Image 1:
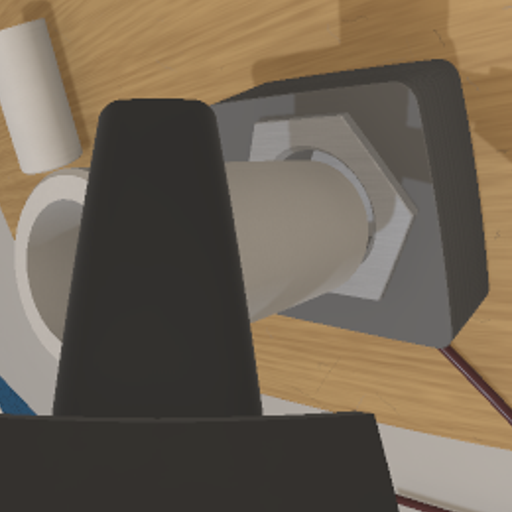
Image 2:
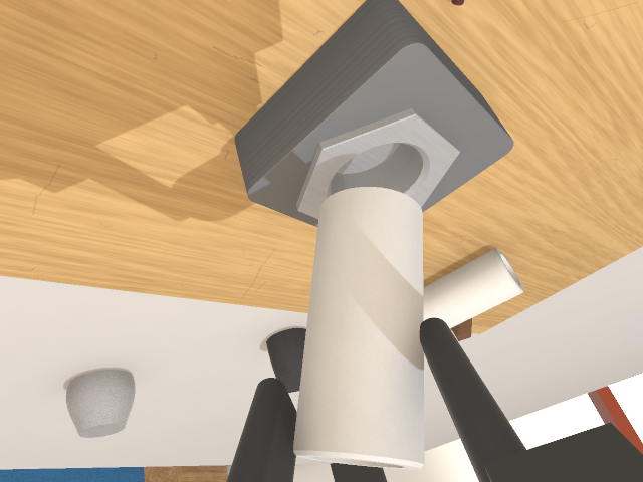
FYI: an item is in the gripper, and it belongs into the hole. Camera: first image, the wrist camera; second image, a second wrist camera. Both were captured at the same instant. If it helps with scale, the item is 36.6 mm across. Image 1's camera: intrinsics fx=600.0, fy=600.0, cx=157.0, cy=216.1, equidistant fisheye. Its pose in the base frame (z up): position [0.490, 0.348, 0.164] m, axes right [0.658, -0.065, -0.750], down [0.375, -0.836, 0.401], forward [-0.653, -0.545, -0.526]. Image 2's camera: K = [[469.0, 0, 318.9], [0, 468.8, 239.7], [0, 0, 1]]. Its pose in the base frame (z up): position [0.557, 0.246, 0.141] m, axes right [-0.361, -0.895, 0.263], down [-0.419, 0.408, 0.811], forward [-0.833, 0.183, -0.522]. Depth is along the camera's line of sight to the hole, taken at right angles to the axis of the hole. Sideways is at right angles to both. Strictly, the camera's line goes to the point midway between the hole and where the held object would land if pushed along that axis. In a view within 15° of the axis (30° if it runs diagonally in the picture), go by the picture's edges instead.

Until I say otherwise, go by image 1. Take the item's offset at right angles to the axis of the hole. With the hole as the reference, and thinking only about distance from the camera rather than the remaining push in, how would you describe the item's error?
Closer to the camera than the target

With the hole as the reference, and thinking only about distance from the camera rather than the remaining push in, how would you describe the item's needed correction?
Further from the camera

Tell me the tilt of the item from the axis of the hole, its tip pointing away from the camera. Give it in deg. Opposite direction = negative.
+18.2
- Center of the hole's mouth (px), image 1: x=317, y=211
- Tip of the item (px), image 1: x=307, y=227
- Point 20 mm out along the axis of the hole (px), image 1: x=276, y=239
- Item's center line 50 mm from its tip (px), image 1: x=186, y=252
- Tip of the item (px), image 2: x=370, y=215
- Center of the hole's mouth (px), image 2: x=378, y=182
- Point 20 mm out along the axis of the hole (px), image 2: x=396, y=222
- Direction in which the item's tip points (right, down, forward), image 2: [0.10, -0.88, 0.46]
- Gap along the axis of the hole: 18.1 mm
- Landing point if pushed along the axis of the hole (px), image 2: x=355, y=178
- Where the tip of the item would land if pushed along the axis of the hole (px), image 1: x=343, y=201

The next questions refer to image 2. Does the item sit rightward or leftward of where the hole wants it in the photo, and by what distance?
Leftward, 7.6 mm

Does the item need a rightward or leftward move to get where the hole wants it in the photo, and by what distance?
Rightward, 7.6 mm
